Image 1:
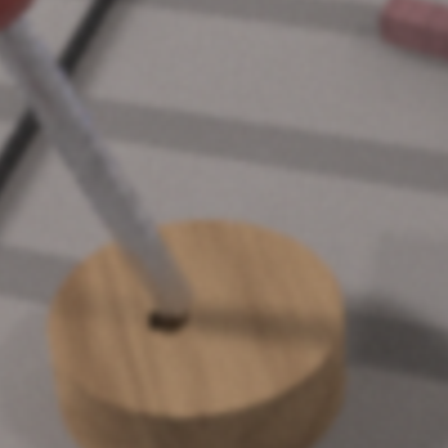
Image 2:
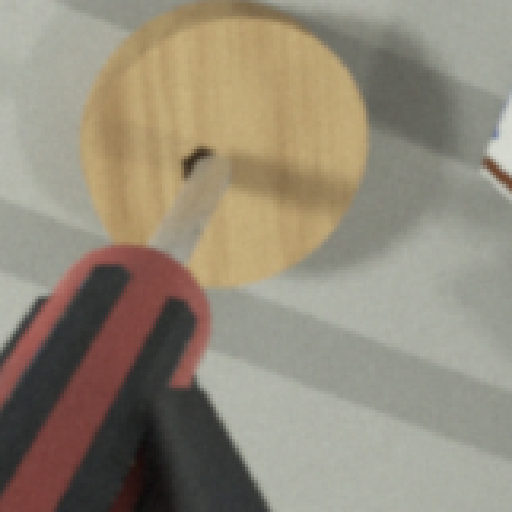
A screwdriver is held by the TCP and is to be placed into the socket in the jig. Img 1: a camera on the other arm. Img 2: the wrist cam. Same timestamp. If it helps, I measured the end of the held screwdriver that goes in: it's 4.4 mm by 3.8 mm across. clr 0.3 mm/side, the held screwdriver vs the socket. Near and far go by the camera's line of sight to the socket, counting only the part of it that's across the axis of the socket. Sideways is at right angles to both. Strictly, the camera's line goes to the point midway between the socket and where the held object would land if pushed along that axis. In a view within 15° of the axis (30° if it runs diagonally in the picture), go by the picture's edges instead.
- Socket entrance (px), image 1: (168, 319)
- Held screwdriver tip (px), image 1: (178, 303)
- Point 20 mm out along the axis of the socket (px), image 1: (151, 165)
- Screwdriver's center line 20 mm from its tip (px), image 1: (93, 166)
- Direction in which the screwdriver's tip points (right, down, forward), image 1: [0.41, 0.73, 0.55]
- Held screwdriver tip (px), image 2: (215, 170)
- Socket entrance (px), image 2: (201, 167)
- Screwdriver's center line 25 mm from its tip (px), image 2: (170, 249)
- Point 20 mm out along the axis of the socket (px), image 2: (235, 225)
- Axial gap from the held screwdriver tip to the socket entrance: 1.8 mm
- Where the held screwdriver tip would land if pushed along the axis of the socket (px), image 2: (212, 165)
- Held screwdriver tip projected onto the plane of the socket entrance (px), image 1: (179, 317)
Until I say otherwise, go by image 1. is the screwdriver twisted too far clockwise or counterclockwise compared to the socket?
clockwise
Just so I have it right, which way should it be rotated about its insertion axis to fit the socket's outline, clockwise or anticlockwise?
Anticlockwise
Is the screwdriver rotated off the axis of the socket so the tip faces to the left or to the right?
Right
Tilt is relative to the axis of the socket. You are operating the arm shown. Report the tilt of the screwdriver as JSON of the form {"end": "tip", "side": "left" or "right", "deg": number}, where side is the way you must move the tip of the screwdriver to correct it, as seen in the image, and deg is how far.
{"end": "tip", "side": "left", "deg": 20.1}
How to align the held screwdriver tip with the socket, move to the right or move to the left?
Left
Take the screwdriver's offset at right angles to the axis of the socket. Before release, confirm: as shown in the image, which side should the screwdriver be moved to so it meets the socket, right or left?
Left
